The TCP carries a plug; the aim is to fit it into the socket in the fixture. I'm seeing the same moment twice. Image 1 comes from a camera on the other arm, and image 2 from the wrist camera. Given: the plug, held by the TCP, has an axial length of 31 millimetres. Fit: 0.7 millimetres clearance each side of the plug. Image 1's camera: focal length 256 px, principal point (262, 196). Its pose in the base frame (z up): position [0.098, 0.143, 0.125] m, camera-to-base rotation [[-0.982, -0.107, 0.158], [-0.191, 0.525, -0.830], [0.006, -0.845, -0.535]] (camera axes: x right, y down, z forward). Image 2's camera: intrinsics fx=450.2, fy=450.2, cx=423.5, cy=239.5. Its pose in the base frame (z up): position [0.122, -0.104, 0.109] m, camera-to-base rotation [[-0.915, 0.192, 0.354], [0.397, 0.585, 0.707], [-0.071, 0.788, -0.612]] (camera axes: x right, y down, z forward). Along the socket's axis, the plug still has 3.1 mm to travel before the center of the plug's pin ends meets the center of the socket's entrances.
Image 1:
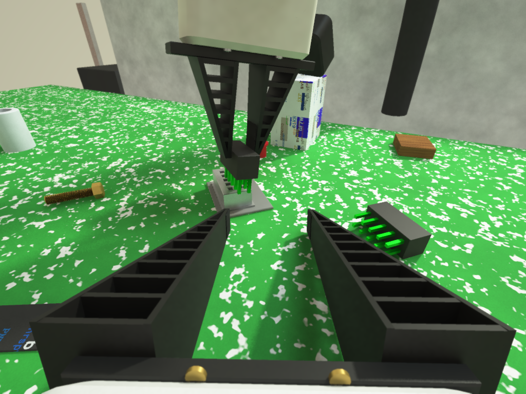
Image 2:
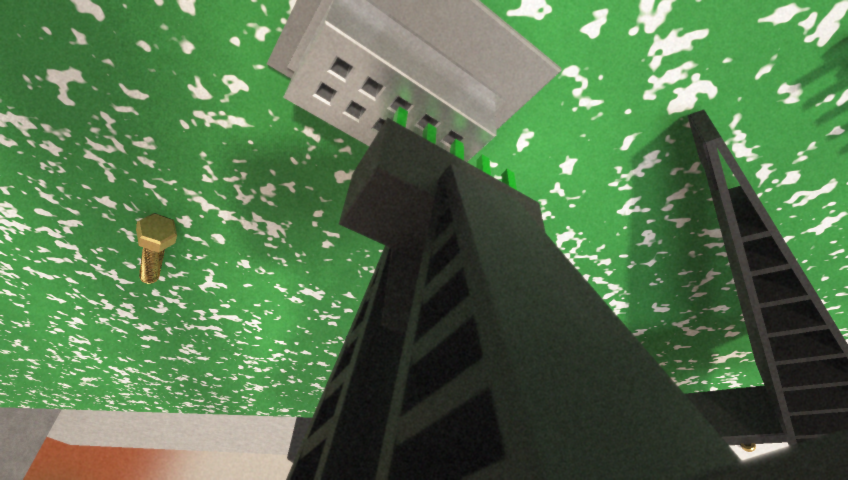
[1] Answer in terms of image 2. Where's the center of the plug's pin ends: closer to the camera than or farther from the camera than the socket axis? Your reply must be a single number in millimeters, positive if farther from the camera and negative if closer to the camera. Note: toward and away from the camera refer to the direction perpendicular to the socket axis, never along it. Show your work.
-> Image 2: leading end at (448, 156), socket at (391, 117)
Image 1: leading end at (236, 184), socket at (230, 179)
Let g be the gap along the axis, d the offset away from image 2's camera, and s the offset to the right in image 2
s ≈ 15.1 mm
In image 2 it looks 6.3 mm out along the axis: 0.61 g + 0.79 d - 0.08 s = 6.3
In image 1 it looks -4.9 mm out along the axis: 0.88 g - 0.32 d - 0.35 s = -4.9
Solving: g = 3.0 mm, d = 7.2 mm
Final answer: +7.2
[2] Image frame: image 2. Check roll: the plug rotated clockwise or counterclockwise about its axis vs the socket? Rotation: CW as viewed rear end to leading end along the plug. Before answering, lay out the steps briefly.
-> Across its leading end, its midline runs from (388, 122) to (501, 186)
Matched to the socket, that would run from (391, 118) to (498, 189)
So it's rolled about 4° counterclockwise
Final answer: Counterclockwise
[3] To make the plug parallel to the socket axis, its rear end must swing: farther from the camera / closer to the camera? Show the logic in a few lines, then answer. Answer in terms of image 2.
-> If it were straight, the plug would be seen about 42° from end-on
It's seen about 34° from end-on
Its rear end leans 42 - 34 = 8° closer to the camera, so its leading end points farther from the camera
Final answer: Farther
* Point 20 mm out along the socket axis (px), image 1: (229, 157)
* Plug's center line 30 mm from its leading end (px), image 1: (239, 148)
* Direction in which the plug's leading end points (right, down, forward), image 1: [-0.10, 0.89, 0.44]
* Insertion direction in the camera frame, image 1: [-0.01, 0.84, 0.54]
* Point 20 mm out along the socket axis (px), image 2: (381, 174)
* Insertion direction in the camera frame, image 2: [0.07, -0.79, 0.61]
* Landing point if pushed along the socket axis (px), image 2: (448, 148)
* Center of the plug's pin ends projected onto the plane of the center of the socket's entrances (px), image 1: (236, 187)
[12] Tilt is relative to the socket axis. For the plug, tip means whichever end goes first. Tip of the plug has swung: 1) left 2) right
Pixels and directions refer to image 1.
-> 1
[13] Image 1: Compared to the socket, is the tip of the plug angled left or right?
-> Left.
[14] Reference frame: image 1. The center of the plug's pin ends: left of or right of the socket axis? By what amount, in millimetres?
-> Right, 4.9 mm
